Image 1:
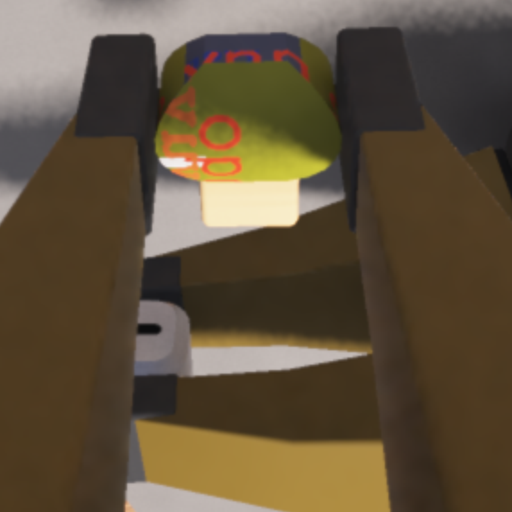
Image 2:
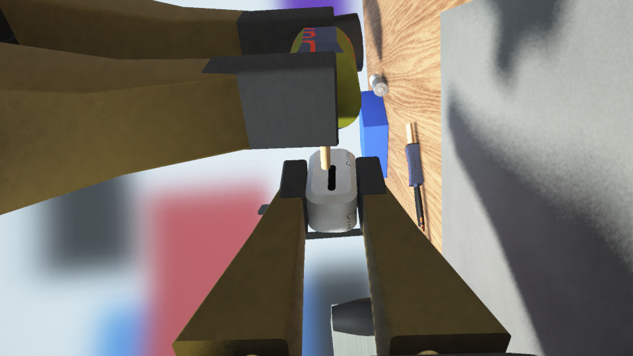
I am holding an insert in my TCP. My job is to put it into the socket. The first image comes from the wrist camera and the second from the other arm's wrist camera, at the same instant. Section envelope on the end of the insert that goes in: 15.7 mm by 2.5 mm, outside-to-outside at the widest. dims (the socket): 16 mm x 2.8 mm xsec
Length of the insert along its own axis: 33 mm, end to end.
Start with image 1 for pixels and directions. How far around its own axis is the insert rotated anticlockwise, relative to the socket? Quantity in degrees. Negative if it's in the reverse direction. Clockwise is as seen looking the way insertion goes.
1.5

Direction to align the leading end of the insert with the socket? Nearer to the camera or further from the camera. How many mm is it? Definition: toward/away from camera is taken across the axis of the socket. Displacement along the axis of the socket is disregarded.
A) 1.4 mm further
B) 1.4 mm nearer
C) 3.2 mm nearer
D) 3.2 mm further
D

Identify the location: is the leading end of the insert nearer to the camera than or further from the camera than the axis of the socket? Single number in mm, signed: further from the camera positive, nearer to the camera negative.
-3.2

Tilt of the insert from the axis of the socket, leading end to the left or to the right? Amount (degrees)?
0.0 deg
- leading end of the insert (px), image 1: (249, 220)
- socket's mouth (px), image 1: (117, 328)
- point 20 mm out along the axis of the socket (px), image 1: (107, 245)
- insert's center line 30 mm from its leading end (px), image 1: (246, 66)
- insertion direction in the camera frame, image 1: [0.06, 0.83, 0.55]
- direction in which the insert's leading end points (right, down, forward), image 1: [0.06, 0.83, 0.55]
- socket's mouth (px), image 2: (331, 177)
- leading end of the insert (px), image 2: (326, 154)
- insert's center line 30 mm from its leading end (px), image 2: (320, 48)
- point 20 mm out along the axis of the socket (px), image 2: (329, 130)
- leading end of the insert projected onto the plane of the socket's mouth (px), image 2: (329, 221)
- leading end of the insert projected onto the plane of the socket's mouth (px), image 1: (252, 332)
